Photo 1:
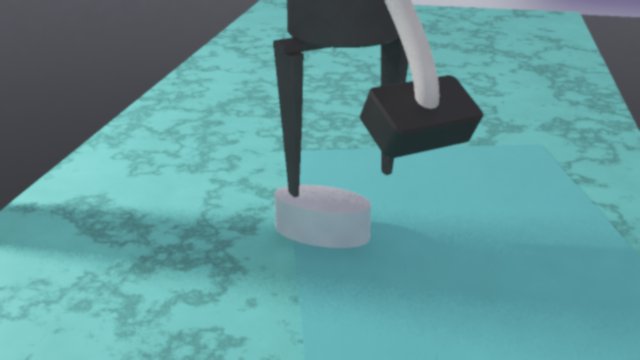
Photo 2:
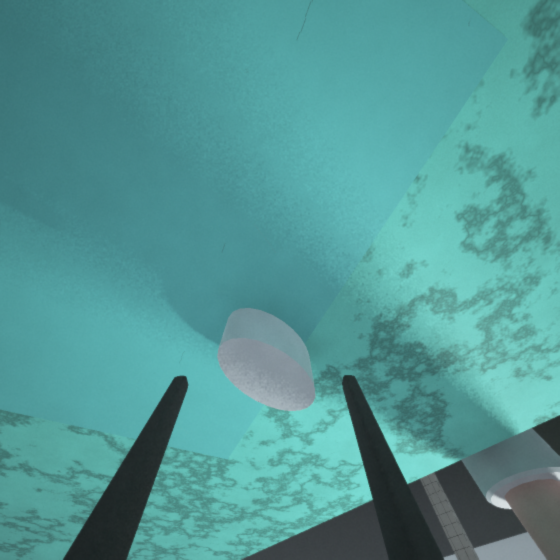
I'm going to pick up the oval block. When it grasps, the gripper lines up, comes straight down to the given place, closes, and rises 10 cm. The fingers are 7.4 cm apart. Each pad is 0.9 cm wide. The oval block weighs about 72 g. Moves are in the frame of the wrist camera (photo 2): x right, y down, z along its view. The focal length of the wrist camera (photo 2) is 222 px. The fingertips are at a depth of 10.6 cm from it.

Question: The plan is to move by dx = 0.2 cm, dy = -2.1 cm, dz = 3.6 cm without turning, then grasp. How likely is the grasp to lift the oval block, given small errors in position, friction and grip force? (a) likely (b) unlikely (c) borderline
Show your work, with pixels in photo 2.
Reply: Open fingertips: (213, 321) and (329, 321)
Their height above the table: 1.3 cm
Way in: clear.
The fingers overlap it by 1.7 cm from their tips.
They meet a corner or a slope.
That's too steep for friction to hold.
Answer: b
